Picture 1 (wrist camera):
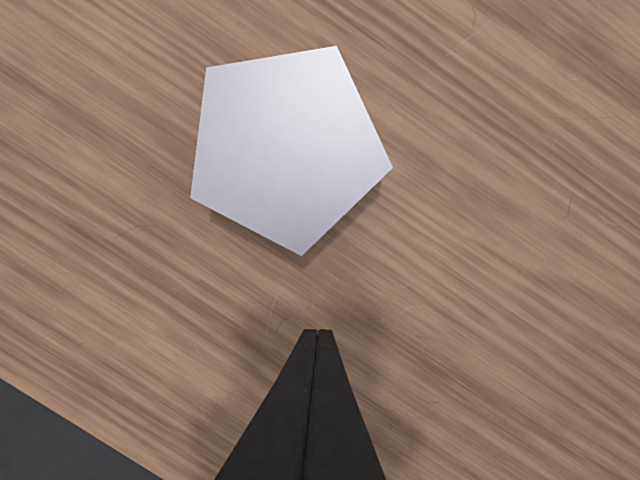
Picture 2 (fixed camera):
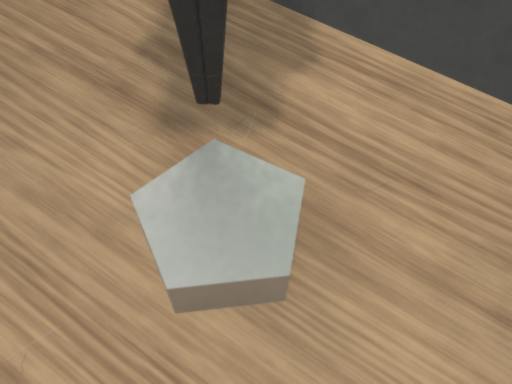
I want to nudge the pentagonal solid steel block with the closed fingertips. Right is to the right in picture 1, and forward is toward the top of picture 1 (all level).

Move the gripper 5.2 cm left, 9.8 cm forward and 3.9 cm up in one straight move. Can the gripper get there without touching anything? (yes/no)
yes
